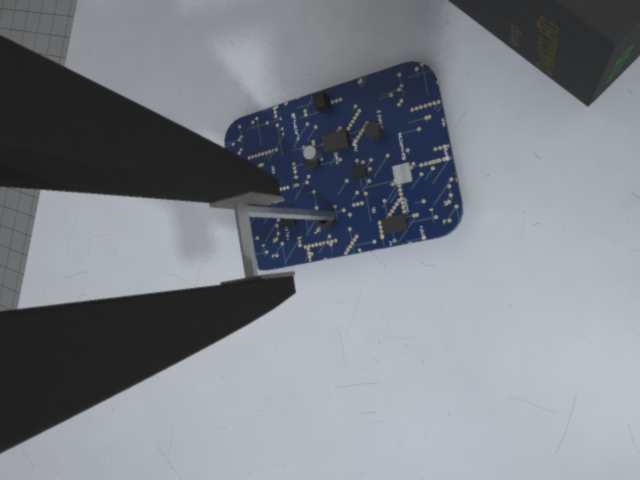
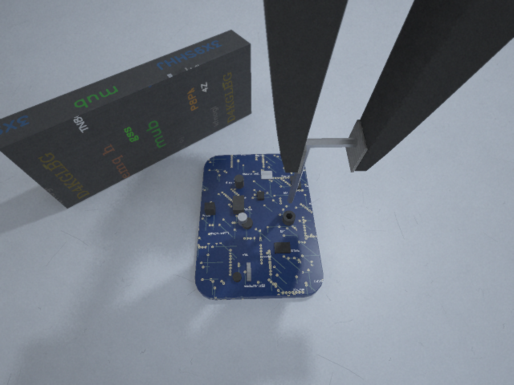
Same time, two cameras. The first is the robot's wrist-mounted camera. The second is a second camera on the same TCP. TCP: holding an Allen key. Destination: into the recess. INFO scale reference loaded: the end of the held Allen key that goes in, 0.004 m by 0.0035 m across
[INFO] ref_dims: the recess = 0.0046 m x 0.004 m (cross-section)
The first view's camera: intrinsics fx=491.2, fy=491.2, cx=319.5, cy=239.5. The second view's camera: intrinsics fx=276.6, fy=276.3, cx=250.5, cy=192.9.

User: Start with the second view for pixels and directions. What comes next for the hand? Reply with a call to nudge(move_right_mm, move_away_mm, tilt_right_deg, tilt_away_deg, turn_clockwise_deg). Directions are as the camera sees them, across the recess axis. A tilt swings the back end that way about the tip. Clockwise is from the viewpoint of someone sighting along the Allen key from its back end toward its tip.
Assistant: nudge(1.5, -6.6, -2, 6, -1)
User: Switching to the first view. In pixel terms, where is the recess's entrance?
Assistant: (323, 219)
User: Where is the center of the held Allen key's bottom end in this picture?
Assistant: (331, 215)
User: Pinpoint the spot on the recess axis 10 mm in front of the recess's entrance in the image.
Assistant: (313, 217)
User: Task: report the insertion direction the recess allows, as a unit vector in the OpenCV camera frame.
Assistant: [0.39, 0.01, 0.92]
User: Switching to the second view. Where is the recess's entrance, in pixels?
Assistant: (289, 215)
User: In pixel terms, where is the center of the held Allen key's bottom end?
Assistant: (290, 200)
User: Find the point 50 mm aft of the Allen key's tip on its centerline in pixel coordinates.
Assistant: (304, 155)
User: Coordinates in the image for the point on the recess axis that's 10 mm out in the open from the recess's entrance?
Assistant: (291, 208)
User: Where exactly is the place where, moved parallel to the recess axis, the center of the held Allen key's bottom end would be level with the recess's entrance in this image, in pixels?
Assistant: (288, 206)
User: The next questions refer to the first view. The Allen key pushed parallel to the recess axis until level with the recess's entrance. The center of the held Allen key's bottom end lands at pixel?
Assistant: (337, 216)
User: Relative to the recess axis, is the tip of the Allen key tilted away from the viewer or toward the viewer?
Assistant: toward
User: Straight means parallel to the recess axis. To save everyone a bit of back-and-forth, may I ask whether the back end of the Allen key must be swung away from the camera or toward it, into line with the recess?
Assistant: Toward
